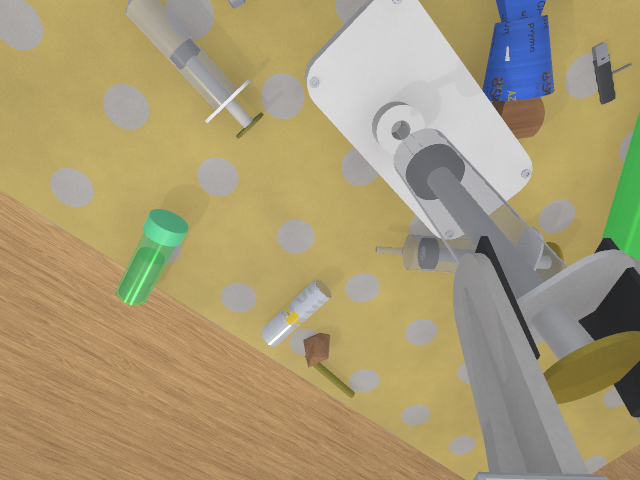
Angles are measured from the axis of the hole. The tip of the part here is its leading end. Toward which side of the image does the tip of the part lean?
Left

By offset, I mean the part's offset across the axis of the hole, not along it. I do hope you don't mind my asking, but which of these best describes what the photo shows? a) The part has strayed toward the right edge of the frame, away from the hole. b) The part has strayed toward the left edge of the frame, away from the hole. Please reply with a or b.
b

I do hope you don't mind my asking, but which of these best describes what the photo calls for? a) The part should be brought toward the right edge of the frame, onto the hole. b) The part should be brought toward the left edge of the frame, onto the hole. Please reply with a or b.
a

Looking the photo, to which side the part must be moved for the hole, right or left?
Right

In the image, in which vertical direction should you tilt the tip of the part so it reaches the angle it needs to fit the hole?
Down

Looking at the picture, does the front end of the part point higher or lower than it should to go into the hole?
higher

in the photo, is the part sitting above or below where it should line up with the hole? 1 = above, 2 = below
1

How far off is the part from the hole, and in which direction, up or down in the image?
1.6 mm up
